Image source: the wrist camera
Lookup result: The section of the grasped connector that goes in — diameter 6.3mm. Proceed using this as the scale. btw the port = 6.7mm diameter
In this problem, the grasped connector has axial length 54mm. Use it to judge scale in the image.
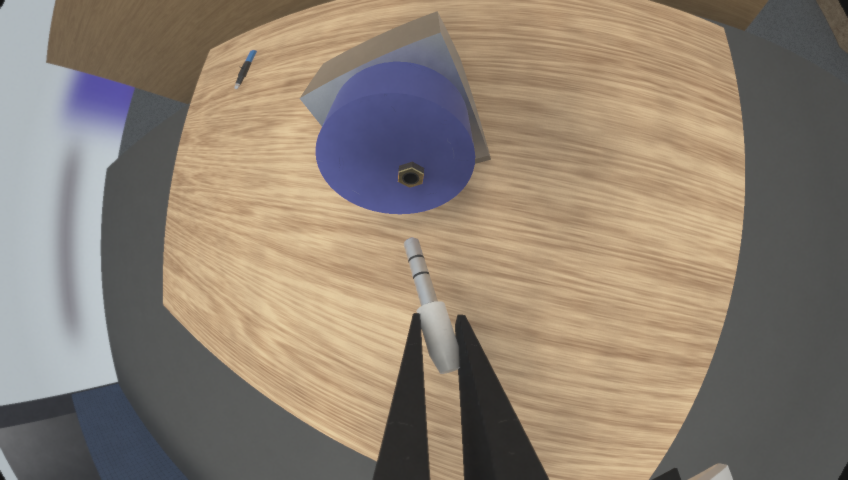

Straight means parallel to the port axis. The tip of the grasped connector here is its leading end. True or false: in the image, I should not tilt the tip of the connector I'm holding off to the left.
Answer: True

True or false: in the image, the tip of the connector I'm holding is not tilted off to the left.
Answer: False

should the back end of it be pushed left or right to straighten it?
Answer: left

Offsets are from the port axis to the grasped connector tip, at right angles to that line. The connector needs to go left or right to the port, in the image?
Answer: Left

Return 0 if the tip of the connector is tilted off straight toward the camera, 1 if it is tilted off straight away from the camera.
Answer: 1

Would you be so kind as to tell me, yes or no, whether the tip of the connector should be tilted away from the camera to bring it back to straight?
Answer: No
